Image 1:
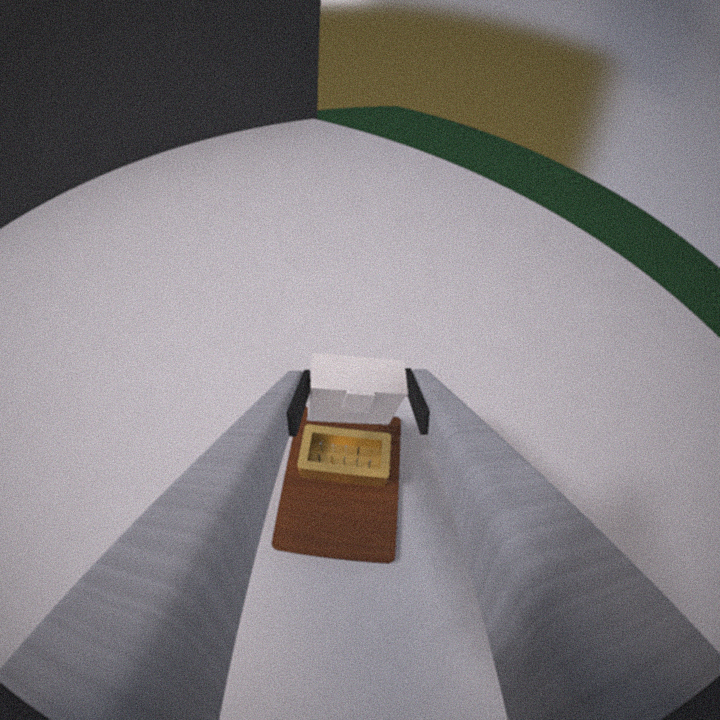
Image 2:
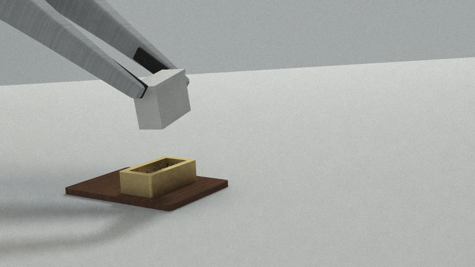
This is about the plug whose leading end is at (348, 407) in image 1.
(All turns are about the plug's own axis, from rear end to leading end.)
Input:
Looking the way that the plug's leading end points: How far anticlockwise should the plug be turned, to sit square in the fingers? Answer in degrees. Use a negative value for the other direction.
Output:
-2

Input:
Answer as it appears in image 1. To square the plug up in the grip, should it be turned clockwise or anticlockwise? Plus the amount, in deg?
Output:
Clockwise, 2 degrees
